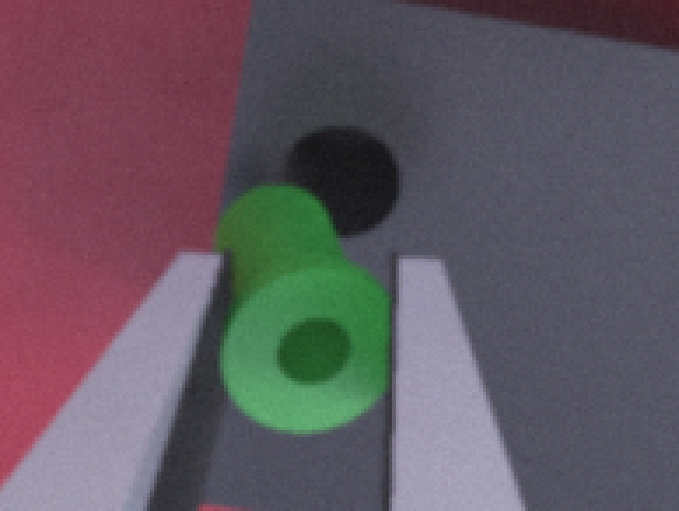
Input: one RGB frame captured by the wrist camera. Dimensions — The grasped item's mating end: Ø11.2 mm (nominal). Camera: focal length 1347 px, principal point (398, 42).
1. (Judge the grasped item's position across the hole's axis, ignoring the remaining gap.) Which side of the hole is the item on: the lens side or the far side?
the far side
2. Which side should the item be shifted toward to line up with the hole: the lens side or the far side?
the lens side
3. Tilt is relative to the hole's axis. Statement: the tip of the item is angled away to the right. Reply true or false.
false
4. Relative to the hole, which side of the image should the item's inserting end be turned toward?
Right
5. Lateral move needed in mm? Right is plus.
5.5 mm
